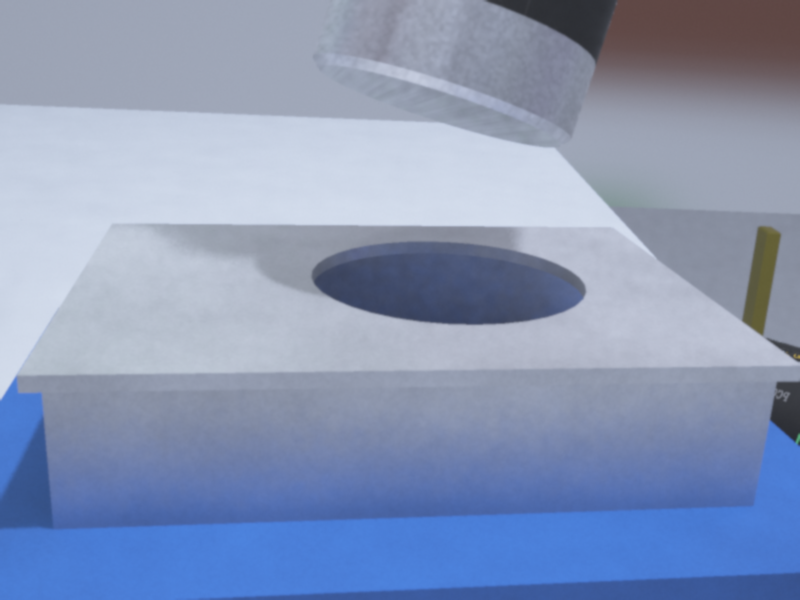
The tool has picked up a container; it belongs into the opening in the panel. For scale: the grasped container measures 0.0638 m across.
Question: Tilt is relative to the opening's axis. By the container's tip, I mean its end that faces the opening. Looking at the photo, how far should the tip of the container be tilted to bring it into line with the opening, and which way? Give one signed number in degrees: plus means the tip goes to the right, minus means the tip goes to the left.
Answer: 14.6°
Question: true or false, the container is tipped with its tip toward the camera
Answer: true
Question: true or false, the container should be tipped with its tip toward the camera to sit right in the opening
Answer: false
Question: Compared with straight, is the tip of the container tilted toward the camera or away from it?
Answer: The tip is tilted 14.0° toward the camera.
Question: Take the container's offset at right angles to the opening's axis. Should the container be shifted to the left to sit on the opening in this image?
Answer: No
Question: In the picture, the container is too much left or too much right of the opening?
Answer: Too much left
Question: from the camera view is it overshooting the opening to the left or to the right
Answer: to the left
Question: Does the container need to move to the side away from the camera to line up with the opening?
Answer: No
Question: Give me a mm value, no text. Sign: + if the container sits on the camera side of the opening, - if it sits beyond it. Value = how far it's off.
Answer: -4.6
